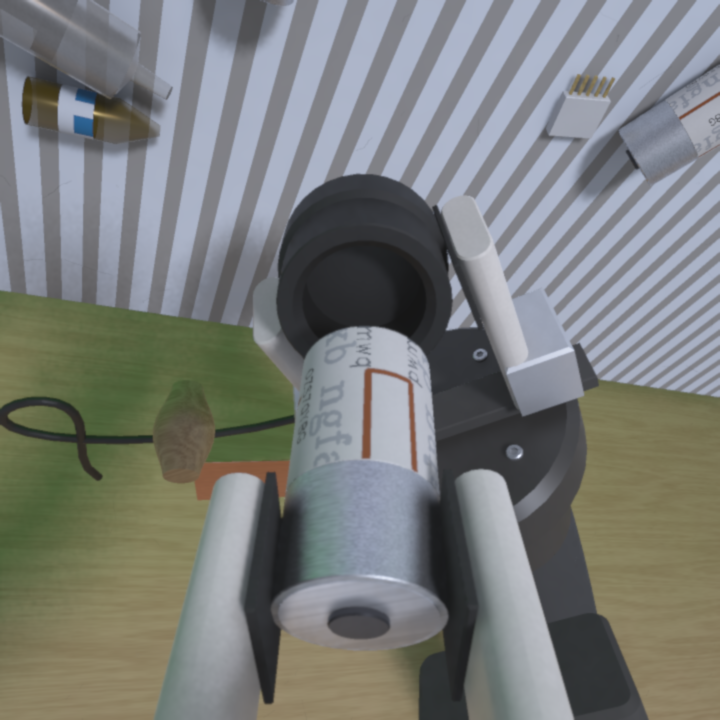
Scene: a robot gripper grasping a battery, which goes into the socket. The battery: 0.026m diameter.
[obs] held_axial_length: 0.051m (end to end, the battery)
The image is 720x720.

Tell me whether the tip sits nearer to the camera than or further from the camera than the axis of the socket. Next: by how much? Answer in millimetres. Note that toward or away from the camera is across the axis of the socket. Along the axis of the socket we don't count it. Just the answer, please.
Further, 7.9 mm
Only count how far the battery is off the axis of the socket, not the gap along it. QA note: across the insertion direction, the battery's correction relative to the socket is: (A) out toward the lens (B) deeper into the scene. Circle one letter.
A
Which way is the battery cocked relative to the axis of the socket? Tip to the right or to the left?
Right
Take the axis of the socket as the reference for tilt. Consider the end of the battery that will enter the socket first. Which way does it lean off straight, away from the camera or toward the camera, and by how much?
Toward the camera, 10°
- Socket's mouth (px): (364, 308)
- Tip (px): (366, 373)
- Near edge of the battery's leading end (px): (363, 325)
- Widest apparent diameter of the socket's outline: 126 px
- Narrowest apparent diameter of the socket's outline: 110 px
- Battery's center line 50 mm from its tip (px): (359, 618)
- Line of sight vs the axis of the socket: 29 deg
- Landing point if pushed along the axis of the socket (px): (364, 339)
